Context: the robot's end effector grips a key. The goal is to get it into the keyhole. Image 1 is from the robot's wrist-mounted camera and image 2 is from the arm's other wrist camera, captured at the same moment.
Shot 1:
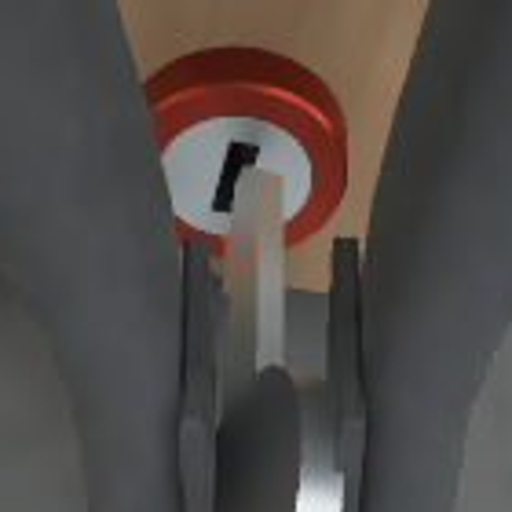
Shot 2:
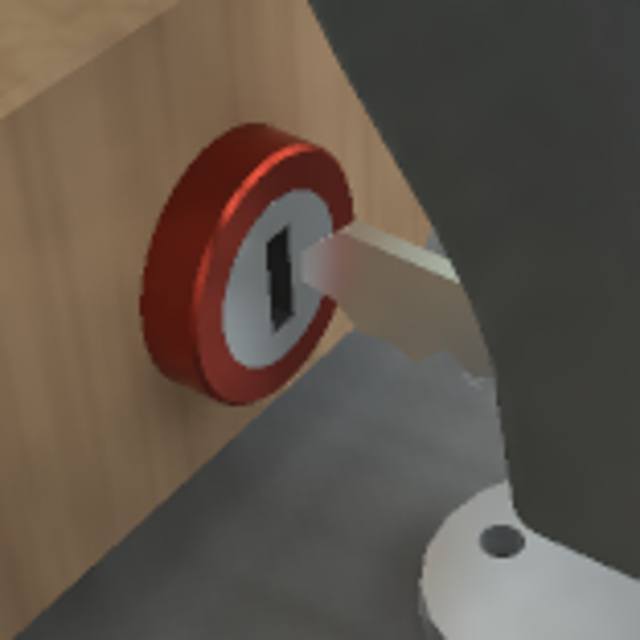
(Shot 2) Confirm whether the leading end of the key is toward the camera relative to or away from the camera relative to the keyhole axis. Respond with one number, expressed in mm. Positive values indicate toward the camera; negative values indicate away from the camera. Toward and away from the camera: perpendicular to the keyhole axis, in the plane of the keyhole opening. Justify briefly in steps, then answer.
Shot 2: tip at (310,259), keyhole at (279,280)
Shot 1: tip at (251,179), keyhole at (234,178)
Let g be the gap along the axis, d the offset away from shot 2's camera, and s the offset downward in shot 2
s ≈ -2.3 mm
In shot 2 it looks 1.5 mm out along the axis: 0.87 g + 0.49 d = 1.5
In shot 1 it looks 1.5 mm across the axis (right is positive): 0.56 d - 0.83 s = 1.5
Solving: g = 2.1 mm, d = -0.7 mm
Answer: 0.7

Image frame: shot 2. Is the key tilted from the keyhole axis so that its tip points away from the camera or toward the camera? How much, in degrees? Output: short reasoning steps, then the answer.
Tip at (310,259)
10 mm back along its center line: (424,309)
If it were straight, that would be at (424,308)
The difference has a component of 0.3 px toward the camera
At about 5.94 px/mm, that's 0.3 / 5.94 = 0.1 mm
Its back end leans asin(0.1 / 10) = 1° that way, so its tip points away from the camera
Answer: 1 degree away

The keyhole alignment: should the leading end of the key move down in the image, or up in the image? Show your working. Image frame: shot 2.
Tip at (310,259), keyhole at (279,280)
Gap along the axis ≈ 2.2 mm
Pushed straight in, it lands at (286,249)
Its miss has a component of 31.1 px up in the image
Scale that way ≈ 13.43 px/mm
Offset = 31.1 / 13.43 = 2.3 mm
Answer: down

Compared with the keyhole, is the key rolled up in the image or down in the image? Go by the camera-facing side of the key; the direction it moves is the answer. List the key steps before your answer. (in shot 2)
Across its tip, its midline runs from (309,274) to (311,245)
Matched to the keyhole, that would run from (311,272) to (309,246)
So it's rolled about 10° up in the image
Answer: up

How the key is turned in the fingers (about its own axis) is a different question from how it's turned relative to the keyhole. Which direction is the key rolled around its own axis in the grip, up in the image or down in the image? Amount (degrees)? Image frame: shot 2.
24 degrees up

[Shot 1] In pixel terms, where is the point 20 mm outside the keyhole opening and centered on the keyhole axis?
(234,348)

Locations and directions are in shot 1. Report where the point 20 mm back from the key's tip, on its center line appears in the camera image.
(251,352)

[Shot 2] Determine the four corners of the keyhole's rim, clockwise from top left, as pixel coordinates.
(264,242), (287,224), (293,315), (272,334)

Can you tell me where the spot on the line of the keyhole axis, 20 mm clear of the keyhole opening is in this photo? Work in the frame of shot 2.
(507,379)

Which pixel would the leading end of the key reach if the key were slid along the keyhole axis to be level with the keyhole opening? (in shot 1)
(251,162)

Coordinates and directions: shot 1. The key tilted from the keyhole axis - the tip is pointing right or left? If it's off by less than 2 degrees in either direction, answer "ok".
ok
